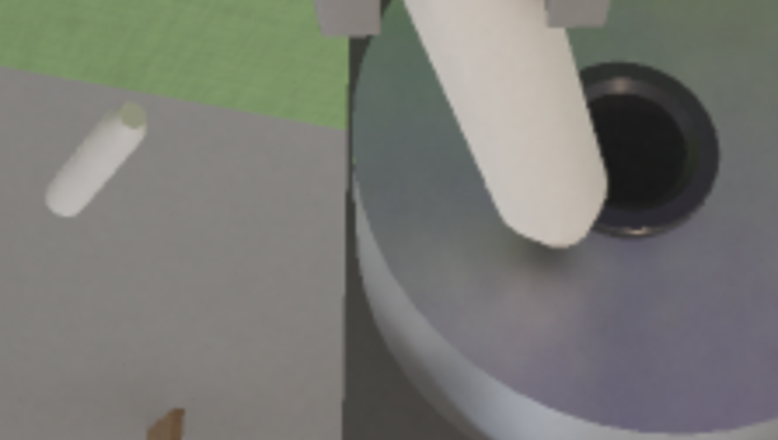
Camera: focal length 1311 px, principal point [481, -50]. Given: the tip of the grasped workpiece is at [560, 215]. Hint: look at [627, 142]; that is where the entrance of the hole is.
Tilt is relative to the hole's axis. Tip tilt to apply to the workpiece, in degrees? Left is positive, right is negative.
+15°
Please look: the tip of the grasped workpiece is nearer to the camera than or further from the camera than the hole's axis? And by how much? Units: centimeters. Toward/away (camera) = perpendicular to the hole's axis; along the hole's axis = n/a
2.05 cm nearer
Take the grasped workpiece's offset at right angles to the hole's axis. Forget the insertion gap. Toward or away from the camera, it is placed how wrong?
Too much toward the camera
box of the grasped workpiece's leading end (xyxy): [527, 184, 593, 246]
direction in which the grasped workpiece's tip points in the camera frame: [0.20, 0.58, 0.79]
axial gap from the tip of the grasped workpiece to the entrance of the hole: 0.54 cm
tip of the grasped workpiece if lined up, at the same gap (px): [632, 130]
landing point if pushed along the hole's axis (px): [557, 226]
